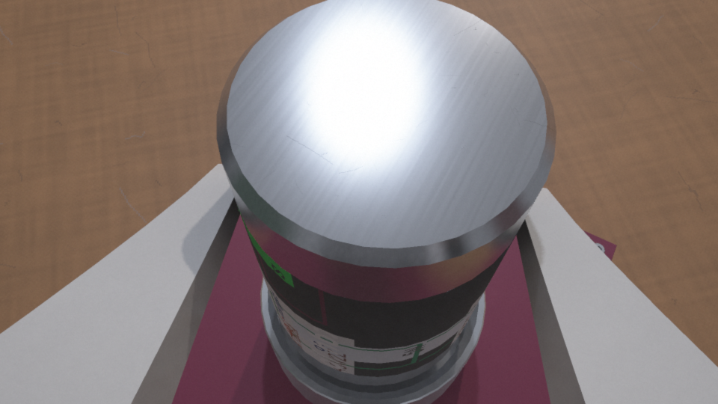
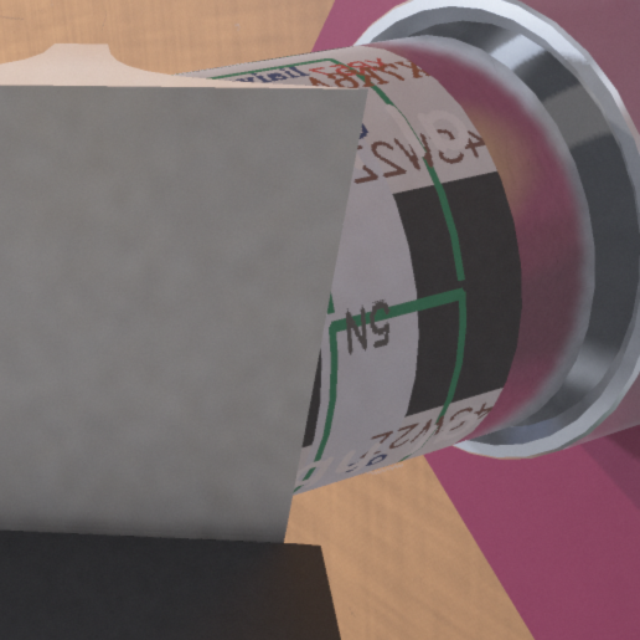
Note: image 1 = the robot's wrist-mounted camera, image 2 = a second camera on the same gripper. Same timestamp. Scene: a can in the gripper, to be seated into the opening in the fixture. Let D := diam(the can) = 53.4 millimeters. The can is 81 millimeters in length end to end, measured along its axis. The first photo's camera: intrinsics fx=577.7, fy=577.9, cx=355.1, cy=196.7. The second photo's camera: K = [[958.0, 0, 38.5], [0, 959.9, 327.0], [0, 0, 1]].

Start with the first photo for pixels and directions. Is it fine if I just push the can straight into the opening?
Yes. It's lined up and straight, so push it straight in.
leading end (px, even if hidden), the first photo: (372, 288)
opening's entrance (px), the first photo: (372, 290)
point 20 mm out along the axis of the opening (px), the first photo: (375, 261)
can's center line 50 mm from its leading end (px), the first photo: (378, 200)
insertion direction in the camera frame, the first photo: [0.00, 0.49, 0.87]
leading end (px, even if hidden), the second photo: (435, 237)
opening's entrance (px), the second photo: (445, 233)
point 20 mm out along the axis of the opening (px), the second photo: (320, 263)
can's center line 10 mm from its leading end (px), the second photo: (374, 252)
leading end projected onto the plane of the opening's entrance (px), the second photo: (444, 235)
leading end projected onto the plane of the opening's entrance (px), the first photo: (371, 289)
